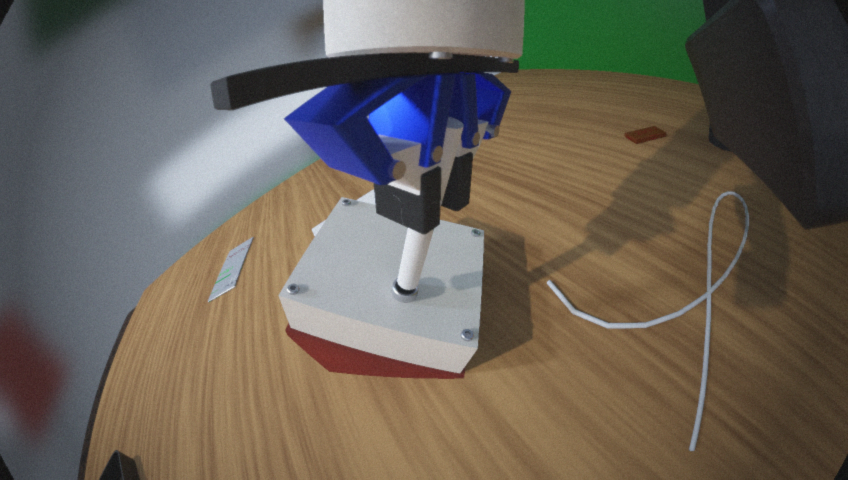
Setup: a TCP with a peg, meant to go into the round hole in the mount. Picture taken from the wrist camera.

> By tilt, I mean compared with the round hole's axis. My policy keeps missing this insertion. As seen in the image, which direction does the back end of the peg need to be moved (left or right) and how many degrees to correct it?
Left, 1.9 degrees
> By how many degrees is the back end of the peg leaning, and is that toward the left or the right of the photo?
1.9°, toward the right.
